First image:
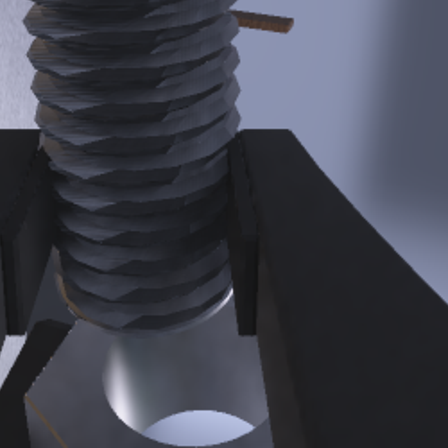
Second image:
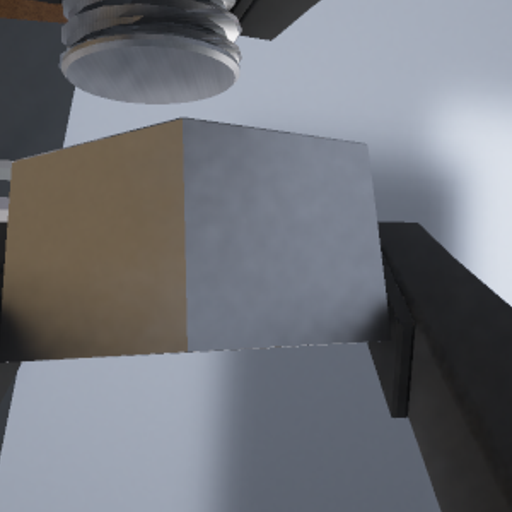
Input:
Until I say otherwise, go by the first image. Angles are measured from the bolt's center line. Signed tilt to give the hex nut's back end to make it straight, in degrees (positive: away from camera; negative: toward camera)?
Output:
+3.9°
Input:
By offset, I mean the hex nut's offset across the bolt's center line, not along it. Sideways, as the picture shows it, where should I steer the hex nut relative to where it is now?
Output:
Further left
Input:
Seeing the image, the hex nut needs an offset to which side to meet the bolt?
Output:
The left
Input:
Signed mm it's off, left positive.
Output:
-5 mm
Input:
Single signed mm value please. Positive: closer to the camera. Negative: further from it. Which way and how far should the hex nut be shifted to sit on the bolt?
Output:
-3
